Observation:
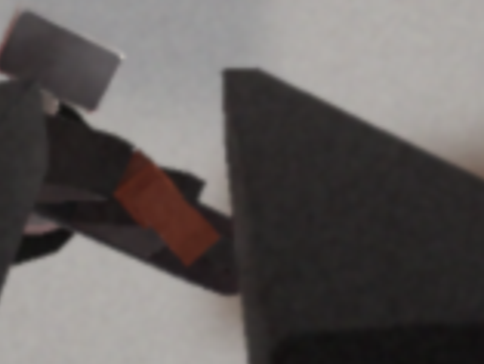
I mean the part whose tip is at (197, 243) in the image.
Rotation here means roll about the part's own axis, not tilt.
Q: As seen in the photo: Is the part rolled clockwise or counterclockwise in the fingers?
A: Clockwise
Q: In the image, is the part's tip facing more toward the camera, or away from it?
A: Toward
